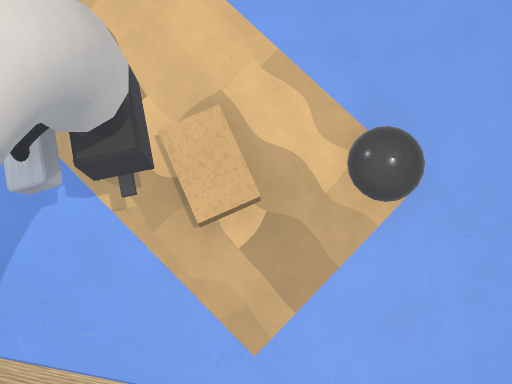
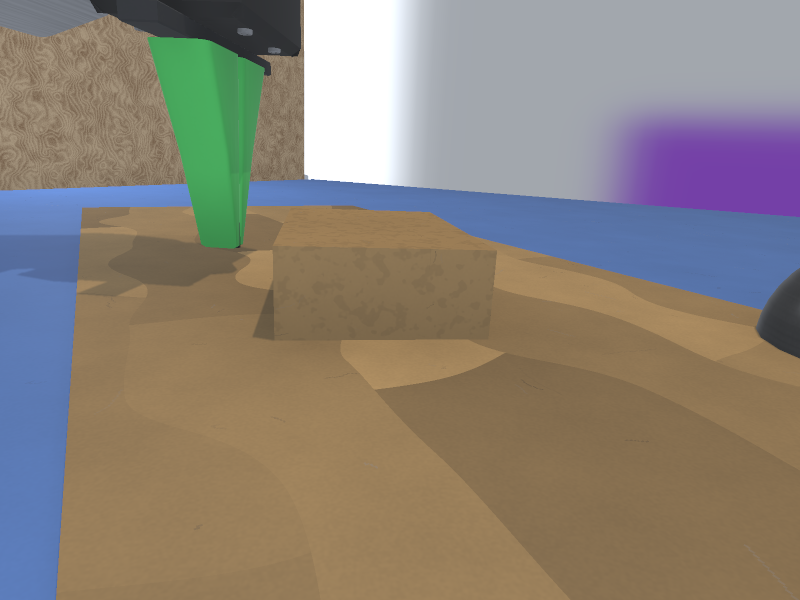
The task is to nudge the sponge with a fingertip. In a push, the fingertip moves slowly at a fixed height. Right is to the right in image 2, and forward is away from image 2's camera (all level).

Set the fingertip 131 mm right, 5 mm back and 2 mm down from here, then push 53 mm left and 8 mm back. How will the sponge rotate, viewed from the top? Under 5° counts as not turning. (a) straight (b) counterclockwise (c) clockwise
b
